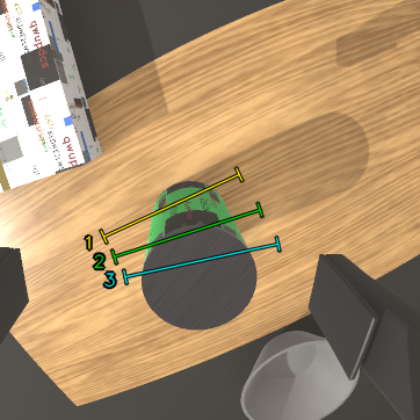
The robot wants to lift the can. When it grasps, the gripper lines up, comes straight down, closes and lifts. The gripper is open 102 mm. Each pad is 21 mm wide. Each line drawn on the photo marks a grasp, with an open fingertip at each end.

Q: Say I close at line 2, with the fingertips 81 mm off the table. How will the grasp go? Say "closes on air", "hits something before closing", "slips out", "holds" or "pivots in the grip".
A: holds
